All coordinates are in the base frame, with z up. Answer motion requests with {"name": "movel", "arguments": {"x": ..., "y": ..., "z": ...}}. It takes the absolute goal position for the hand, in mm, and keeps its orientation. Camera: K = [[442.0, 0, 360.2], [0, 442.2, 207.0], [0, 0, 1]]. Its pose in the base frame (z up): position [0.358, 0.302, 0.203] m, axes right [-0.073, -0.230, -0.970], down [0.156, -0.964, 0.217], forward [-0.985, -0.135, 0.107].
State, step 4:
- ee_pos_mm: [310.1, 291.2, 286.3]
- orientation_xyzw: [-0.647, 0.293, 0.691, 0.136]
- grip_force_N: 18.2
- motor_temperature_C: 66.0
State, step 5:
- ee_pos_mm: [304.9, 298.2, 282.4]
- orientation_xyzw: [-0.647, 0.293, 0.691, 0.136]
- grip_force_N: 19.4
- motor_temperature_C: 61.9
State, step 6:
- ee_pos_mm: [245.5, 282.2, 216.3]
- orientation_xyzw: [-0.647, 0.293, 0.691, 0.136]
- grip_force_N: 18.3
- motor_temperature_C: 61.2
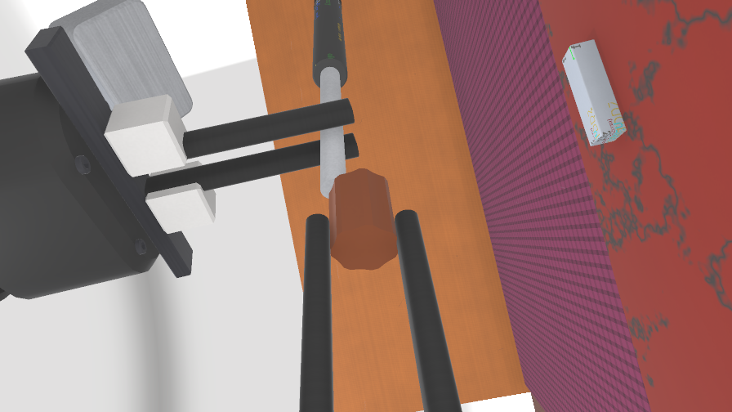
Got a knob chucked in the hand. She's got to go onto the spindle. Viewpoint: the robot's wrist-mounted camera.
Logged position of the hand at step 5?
[304.9, 298.2, 282.4]
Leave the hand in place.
{"name": "movel", "arguments": {"x": 245.5, "y": 282.2, "z": 216.3}}
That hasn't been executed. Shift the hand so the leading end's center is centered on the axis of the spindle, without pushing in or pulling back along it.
{"name": "movel", "arguments": {"x": 246.7, "y": 284.0, "z": 223.2}}
